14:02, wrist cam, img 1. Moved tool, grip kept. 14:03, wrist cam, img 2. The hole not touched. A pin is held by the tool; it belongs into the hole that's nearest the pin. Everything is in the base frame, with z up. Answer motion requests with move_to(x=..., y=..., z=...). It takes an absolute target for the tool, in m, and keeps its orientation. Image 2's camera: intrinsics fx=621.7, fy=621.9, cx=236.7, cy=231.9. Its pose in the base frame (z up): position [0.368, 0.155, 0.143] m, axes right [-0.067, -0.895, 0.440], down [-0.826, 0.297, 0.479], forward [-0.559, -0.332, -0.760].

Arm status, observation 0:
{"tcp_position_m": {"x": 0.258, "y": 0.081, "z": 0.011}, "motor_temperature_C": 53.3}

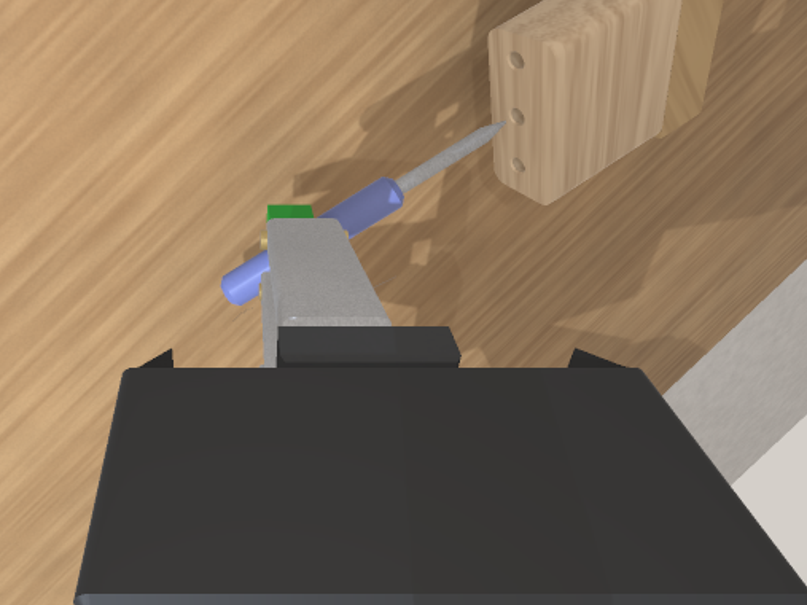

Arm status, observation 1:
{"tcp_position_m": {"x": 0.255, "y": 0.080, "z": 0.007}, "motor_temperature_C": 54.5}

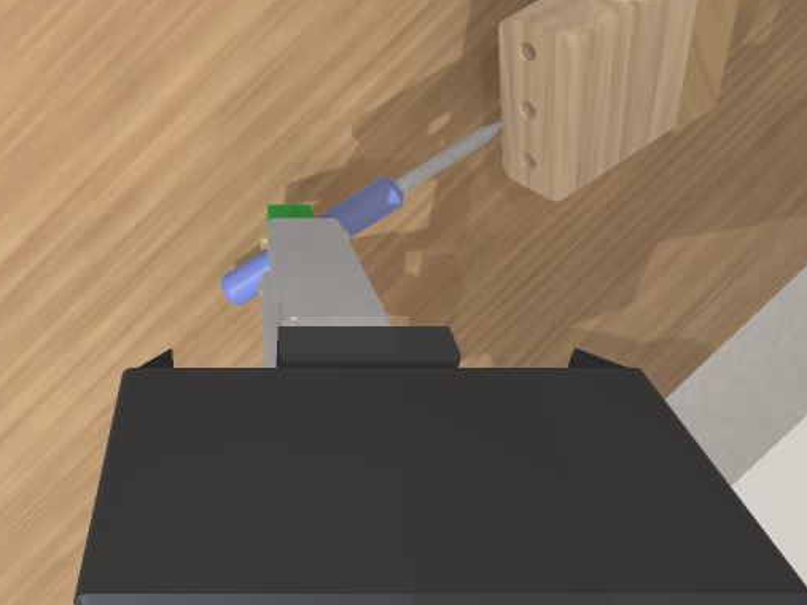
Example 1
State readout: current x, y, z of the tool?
{"x": 0.255, "y": 0.080, "z": 0.007}
